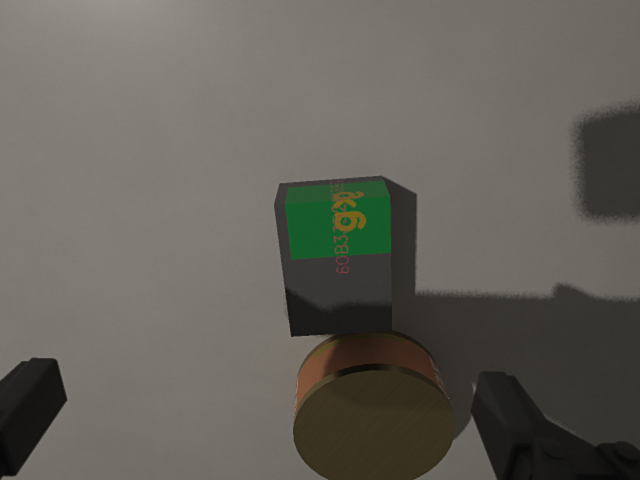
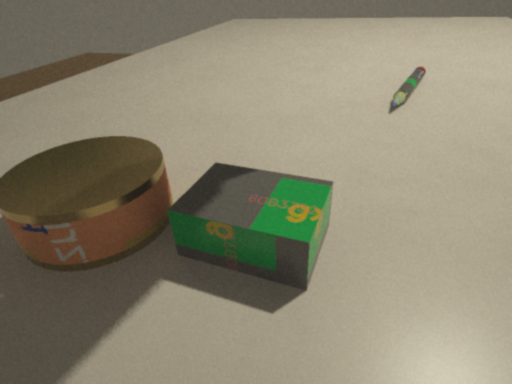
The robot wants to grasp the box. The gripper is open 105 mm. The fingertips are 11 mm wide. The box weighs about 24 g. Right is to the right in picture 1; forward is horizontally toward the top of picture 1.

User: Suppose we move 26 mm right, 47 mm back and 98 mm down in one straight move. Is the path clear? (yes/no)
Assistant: yes
